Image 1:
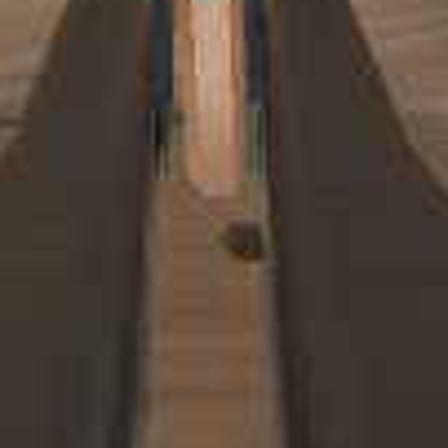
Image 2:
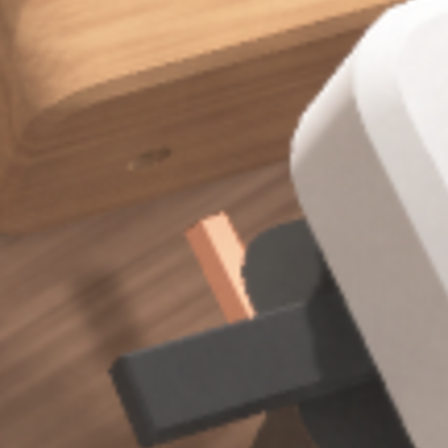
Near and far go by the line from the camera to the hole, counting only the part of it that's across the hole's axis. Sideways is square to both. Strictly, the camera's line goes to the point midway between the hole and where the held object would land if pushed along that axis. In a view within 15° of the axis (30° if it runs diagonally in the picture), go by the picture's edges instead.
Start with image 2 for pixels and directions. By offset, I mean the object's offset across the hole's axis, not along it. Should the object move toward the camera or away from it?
toward

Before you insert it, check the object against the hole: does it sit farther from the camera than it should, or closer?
Farther

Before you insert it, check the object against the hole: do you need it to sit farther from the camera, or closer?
Closer

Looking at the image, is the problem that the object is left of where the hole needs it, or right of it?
It's right of it.
